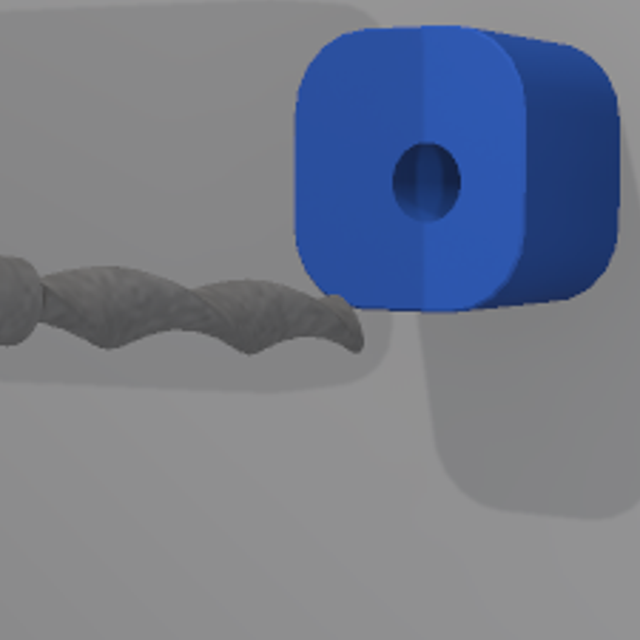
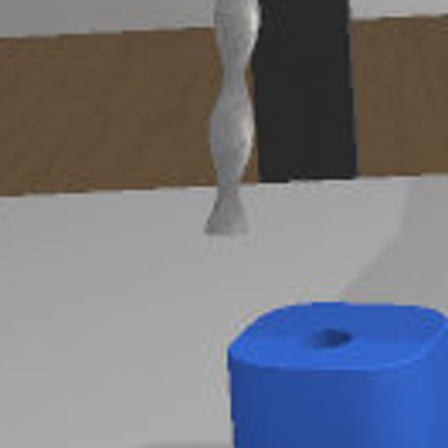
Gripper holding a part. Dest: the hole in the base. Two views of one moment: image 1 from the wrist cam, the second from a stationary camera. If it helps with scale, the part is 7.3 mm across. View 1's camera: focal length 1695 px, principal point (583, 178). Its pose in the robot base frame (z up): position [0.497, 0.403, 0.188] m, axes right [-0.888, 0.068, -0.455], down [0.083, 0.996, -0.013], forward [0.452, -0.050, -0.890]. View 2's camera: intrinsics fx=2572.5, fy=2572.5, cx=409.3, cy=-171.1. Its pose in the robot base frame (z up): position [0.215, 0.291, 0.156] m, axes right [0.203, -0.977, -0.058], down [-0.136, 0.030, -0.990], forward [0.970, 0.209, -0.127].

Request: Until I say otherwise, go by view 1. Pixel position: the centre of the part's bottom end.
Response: (345, 323)

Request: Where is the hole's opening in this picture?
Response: (426, 182)

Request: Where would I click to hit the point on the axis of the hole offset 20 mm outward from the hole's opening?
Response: (322, 180)

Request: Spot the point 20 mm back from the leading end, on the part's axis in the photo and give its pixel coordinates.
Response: (213, 314)

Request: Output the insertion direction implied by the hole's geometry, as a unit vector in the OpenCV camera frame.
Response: [0.45, 0.01, 0.89]

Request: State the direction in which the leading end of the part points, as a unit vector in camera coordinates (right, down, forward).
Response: [0.50, 0.12, 0.86]

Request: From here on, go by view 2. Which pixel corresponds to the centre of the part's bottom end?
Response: (226, 232)

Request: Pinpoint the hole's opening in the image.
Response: (323, 339)

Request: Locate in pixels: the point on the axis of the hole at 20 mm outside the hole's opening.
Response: (315, 217)

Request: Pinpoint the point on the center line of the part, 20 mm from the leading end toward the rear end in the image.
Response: (232, 110)

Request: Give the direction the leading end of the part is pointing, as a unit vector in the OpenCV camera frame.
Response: [-0.06, 0.99, 0.10]

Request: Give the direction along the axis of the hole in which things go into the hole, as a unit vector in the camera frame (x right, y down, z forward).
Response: [0.06, 0.99, 0.13]

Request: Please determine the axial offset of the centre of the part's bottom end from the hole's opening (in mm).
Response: 18

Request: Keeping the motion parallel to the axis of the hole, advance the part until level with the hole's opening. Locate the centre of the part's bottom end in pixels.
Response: (233, 338)

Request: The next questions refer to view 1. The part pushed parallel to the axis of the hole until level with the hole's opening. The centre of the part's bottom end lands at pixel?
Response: (435, 313)

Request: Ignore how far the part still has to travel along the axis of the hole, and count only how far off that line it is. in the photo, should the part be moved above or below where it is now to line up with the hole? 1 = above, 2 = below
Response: 1

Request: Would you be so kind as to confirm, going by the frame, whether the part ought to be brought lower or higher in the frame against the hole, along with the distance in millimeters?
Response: Higher, 15 mm

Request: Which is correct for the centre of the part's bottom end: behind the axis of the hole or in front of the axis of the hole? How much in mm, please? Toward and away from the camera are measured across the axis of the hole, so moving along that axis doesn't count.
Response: 0 mm

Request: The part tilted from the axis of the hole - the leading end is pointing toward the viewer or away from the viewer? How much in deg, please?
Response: 3 degrees toward

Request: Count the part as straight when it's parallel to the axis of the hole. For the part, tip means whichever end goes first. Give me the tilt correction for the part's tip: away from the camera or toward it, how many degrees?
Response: Away from the camera, 3°

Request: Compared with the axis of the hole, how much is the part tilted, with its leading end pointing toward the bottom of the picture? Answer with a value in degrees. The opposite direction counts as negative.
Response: 6

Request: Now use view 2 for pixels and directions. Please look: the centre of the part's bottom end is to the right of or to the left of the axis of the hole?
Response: Left

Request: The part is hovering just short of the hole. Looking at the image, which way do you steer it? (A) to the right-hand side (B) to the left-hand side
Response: A
